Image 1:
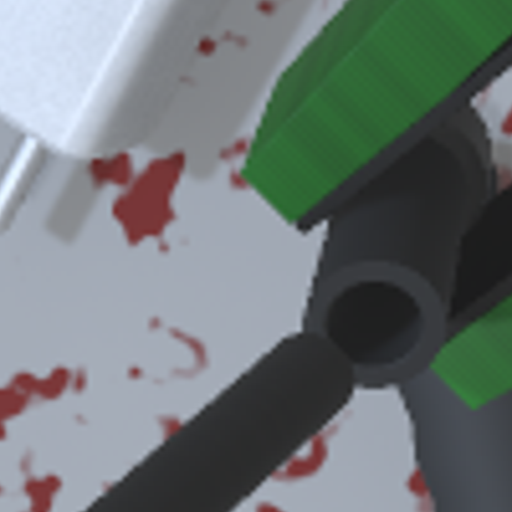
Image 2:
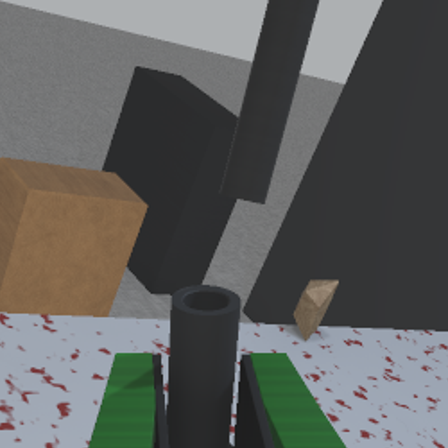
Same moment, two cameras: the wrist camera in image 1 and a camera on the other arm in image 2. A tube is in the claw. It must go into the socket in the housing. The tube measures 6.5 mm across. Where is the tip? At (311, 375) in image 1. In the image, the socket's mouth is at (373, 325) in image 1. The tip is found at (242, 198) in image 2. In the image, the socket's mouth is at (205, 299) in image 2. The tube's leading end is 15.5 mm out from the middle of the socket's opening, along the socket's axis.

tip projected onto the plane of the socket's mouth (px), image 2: (234, 299)
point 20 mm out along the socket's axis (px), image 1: (348, 442)
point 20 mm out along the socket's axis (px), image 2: (214, 167)
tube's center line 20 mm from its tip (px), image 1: (174, 497)
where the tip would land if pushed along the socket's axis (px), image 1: (333, 289)

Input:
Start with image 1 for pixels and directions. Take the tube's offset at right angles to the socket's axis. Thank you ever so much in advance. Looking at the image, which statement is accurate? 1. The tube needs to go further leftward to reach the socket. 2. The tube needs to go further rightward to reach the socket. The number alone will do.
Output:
2

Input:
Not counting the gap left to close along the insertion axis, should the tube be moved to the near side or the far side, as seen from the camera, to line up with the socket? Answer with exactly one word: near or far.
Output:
far

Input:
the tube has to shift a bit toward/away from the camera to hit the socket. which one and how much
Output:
away, 2.3 mm

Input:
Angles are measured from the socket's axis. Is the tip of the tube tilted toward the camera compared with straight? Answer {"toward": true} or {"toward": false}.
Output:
{"toward": true}

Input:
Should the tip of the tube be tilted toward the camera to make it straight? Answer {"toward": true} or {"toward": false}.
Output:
{"toward": false}
